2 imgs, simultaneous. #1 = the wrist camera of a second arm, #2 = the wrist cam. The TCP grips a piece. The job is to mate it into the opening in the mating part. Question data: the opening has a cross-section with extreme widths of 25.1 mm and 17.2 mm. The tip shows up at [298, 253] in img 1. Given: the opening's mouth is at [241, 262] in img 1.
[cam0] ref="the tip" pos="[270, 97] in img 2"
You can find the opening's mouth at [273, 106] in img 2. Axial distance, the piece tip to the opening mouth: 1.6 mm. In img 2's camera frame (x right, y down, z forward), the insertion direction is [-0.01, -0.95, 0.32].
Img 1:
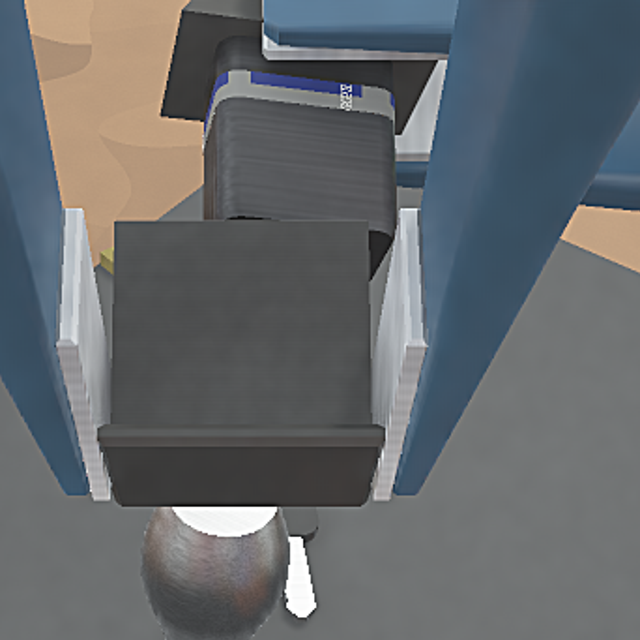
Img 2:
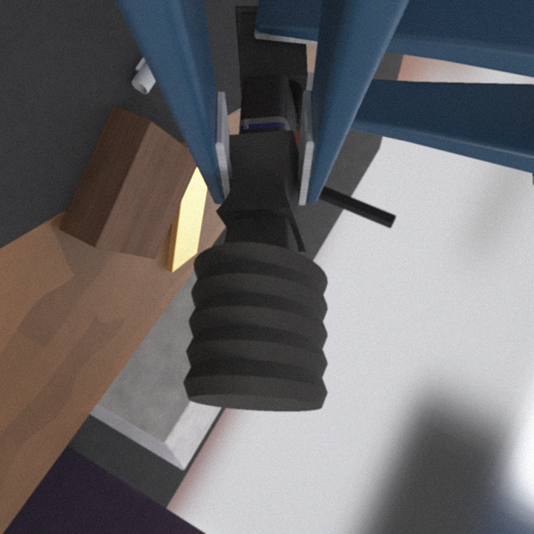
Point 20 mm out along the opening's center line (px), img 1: [241, 109]
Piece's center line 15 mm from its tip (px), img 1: [297, 142]
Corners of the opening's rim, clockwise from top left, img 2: [245, 81], [301, 80], [297, 127], [248, 128]
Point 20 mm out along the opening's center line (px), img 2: [274, 159]
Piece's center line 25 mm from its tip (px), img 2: [267, 167]
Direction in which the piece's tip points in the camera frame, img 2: [0.04, -0.95, 0.32]
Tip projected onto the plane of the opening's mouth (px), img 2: [270, 92]
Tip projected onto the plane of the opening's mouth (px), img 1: [298, 265]

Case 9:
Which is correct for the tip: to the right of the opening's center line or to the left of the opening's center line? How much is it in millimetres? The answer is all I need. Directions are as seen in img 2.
0.8 mm left

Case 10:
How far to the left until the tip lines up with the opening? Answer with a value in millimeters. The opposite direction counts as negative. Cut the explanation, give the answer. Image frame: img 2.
-0.8

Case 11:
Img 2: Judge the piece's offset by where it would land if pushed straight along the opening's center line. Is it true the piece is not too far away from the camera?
Yes

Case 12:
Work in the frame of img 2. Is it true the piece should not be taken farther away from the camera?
No

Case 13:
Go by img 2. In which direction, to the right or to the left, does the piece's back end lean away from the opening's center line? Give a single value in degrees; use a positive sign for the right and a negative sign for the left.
-3

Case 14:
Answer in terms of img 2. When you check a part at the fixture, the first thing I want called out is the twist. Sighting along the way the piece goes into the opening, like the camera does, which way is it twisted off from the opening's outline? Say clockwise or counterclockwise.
counterclockwise

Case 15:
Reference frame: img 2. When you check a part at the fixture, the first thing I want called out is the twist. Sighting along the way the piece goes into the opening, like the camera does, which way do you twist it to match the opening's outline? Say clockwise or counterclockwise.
clockwise

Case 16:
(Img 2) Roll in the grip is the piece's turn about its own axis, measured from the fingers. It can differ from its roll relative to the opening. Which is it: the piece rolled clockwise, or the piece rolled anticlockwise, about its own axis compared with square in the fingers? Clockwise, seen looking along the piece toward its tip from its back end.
Anticlockwise

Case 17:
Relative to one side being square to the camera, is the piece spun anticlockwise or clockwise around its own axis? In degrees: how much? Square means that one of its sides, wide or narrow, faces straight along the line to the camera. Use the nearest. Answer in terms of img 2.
12° anticlockwise

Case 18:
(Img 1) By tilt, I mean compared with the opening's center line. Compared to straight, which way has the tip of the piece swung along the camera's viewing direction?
Toward the camera

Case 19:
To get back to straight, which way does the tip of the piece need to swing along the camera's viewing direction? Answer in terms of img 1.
Away from the camera
